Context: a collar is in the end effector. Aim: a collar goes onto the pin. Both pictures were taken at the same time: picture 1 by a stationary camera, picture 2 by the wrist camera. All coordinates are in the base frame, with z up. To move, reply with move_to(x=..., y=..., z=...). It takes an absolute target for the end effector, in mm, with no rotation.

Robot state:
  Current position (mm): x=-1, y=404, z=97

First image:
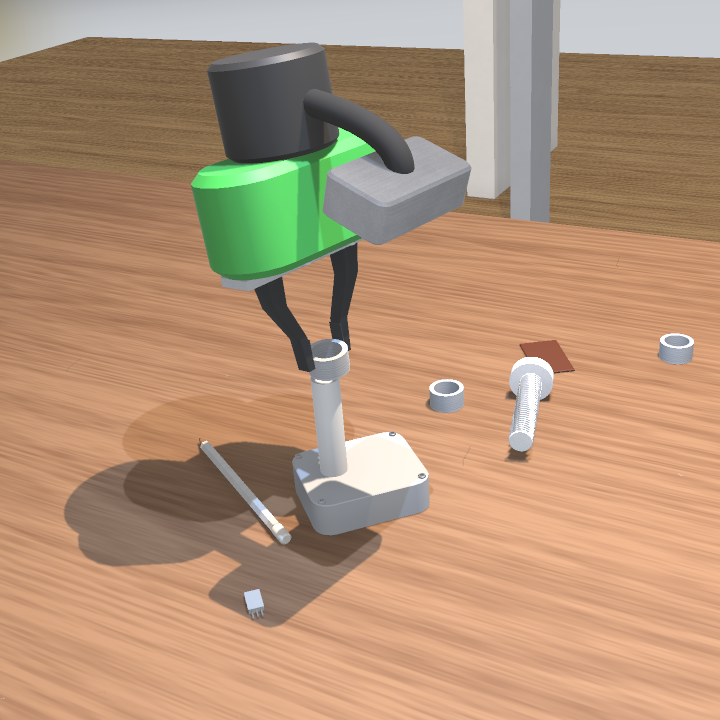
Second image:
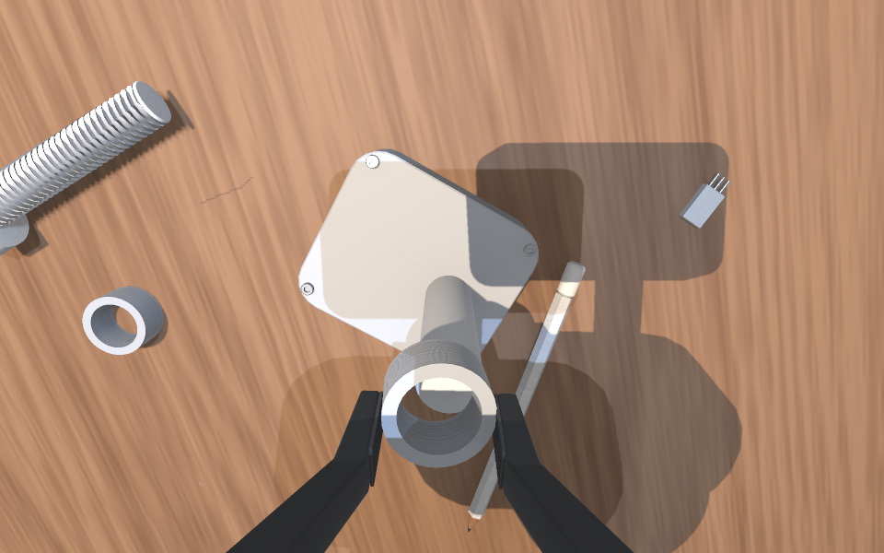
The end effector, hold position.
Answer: move_to(x=-1, y=404, z=97)
